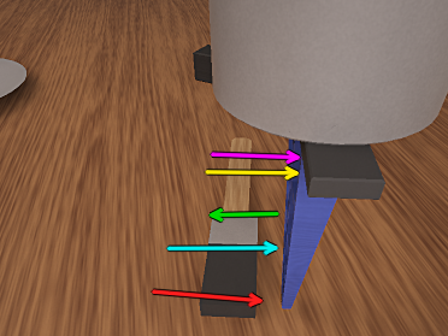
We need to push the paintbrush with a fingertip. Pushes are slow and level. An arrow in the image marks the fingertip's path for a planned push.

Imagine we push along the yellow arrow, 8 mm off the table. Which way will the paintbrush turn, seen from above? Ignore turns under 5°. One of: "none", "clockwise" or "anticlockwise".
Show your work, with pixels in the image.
The push goes from [207, 172] to [296, 173].
In the image, it goes mostly right.
The center of mass is at [235, 216].
The push's line passes above the center of mass.
Pushing right, above the center of mass, turns it clockwise.
Answer: clockwise
